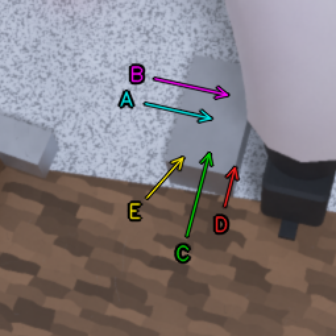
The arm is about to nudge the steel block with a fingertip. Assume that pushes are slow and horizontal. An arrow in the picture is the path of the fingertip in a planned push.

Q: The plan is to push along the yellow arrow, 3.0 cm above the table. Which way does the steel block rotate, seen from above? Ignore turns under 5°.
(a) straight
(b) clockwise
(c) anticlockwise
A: a
